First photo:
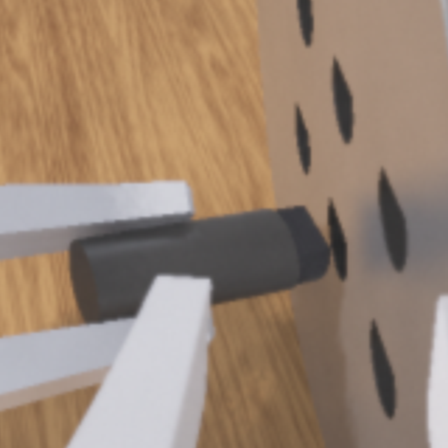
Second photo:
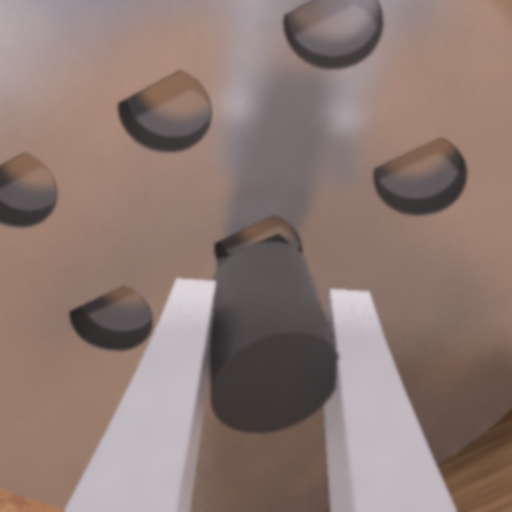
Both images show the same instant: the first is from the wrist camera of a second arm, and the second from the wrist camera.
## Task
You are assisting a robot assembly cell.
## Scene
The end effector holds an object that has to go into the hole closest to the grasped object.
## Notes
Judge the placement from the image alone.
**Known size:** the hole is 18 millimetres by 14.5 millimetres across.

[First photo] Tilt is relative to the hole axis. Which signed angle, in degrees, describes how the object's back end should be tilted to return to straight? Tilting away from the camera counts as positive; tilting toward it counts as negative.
+18°
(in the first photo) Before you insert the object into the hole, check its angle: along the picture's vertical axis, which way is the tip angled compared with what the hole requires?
Up
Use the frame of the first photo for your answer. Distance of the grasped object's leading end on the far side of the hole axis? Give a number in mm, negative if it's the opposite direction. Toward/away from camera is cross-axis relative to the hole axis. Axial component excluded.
0
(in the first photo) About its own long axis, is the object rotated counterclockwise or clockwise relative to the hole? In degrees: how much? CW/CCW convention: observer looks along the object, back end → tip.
clockwise, 7°
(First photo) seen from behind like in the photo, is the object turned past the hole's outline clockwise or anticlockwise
clockwise
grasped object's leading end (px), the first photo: (313, 241)
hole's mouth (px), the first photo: (337, 238)
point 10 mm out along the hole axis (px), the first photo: (292, 244)
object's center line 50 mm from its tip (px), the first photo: (88, 282)
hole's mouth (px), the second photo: (258, 250)
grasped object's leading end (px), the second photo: (256, 265)
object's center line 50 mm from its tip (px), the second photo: (275, 379)
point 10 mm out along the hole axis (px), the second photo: (254, 279)
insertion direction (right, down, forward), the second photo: [0.05, -0.38, 0.92]
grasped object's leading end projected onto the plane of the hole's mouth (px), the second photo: (258, 250)
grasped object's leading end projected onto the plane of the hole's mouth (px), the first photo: (337, 238)
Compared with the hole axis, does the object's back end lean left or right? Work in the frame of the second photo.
right
